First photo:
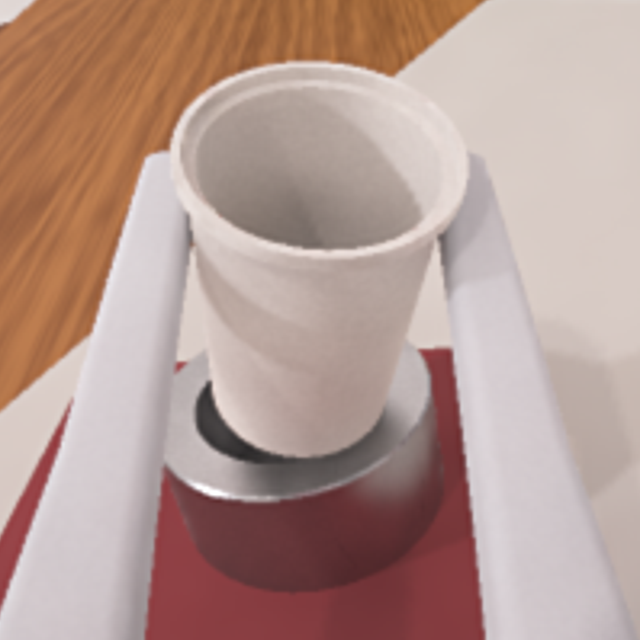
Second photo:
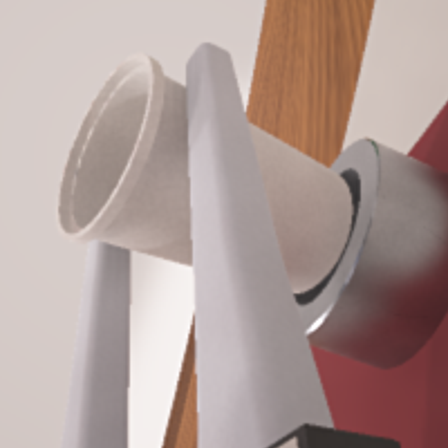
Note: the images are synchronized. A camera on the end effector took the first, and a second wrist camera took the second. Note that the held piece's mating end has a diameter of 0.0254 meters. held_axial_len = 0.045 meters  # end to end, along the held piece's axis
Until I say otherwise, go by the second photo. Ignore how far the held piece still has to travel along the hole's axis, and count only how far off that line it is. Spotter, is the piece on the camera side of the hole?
Yes
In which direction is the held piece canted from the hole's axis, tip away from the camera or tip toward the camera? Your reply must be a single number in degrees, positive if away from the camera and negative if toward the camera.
+21
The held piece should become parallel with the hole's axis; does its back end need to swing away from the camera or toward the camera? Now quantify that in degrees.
21° away
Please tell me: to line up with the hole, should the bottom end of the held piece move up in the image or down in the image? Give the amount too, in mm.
0.4 mm up
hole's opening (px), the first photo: (288, 396)
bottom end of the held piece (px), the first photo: (300, 382)
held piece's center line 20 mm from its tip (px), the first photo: (307, 293)
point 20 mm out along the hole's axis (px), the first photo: (261, 289)
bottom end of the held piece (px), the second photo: (305, 230)
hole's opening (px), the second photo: (325, 236)
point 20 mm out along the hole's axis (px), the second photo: (235, 201)
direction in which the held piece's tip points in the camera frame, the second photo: [0.85, 0.36, 0.38]
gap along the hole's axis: 5.9 mm
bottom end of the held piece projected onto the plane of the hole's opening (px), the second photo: (332, 241)
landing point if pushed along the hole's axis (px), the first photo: (307, 412)
